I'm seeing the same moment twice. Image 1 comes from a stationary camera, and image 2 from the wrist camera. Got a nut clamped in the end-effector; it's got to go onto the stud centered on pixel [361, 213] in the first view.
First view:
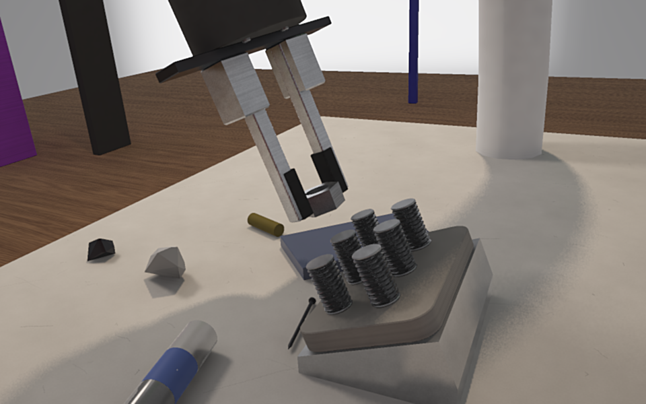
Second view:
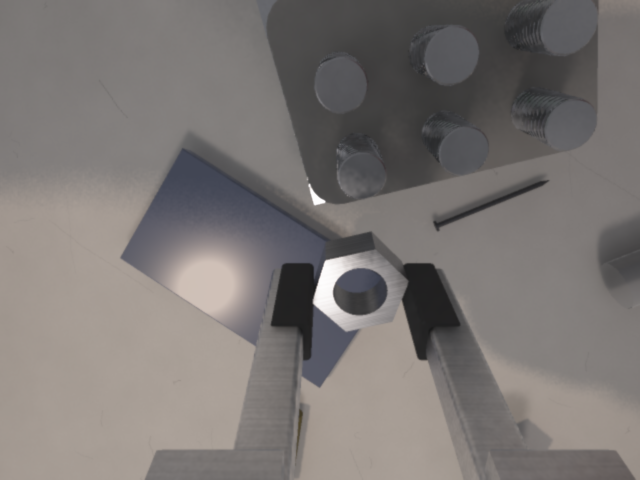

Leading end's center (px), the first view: (324, 208)
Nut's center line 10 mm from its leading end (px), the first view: (319, 194)
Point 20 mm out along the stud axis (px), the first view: (349, 184)
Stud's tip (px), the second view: (362, 176)
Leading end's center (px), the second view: (357, 270)
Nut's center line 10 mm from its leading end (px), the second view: (359, 286)
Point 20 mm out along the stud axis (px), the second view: (367, 199)
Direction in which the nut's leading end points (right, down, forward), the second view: [0.00, -0.41, 0.91]
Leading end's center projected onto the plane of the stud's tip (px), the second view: (356, 260)
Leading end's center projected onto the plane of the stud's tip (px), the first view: (328, 218)
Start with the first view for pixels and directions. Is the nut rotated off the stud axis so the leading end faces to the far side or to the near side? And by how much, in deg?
1° to the far side
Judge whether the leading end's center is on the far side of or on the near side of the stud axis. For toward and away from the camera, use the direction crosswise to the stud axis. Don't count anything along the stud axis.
Far side
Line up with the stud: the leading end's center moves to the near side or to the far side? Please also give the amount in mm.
21 mm to the near side
